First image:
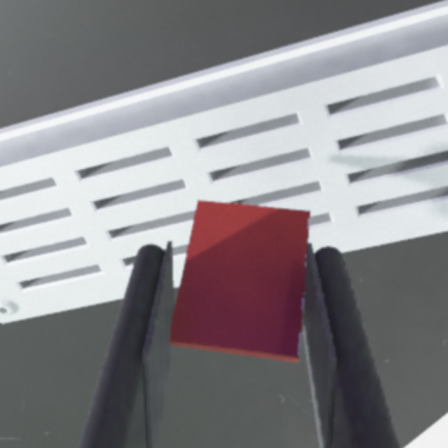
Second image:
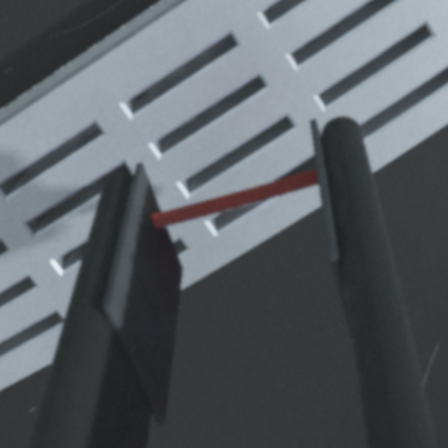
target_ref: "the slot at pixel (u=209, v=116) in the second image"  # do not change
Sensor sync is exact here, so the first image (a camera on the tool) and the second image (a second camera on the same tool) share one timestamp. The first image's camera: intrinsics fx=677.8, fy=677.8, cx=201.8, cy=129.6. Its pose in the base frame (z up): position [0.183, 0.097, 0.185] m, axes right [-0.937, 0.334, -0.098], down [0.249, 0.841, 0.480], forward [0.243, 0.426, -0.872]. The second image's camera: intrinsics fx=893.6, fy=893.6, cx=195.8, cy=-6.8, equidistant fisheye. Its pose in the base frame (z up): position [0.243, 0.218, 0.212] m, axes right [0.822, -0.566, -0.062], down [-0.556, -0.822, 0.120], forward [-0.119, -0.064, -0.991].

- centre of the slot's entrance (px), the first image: (271, 198)
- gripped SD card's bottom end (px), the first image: (253, 207)
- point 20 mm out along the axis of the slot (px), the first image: (270, 250)
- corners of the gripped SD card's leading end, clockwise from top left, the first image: (197, 199), (311, 209), (310, 215), (198, 204)
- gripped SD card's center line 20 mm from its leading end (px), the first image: (241, 292)
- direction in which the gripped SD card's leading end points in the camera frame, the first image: [0.17, -0.74, 0.65]
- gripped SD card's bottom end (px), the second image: (242, 200)
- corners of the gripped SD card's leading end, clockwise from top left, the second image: (173, 212), (308, 175), (311, 187), (176, 224)
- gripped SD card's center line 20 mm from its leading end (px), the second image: (240, 199)
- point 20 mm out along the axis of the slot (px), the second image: (203, 146)
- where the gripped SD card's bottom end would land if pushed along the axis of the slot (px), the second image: (244, 164)
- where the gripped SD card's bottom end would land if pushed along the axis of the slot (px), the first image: (256, 158)
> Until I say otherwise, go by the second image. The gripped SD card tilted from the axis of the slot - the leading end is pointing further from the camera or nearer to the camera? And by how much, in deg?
further, 20°
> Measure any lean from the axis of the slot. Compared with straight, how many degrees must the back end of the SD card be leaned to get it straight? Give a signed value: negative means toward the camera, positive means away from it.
+20°
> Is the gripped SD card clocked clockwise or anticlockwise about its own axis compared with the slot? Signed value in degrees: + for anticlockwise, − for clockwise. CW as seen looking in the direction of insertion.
-18
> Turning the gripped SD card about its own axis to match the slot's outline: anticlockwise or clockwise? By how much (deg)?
anticlockwise, 18°
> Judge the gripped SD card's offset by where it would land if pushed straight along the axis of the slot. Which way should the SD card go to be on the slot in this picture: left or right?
left
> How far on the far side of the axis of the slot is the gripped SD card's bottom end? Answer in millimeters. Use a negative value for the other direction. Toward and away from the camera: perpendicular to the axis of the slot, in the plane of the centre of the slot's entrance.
9.0
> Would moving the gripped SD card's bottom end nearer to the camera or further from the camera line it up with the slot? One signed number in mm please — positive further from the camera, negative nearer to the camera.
-9.0
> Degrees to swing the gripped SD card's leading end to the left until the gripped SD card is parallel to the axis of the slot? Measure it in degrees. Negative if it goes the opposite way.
3
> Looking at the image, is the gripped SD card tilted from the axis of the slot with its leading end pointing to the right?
yes
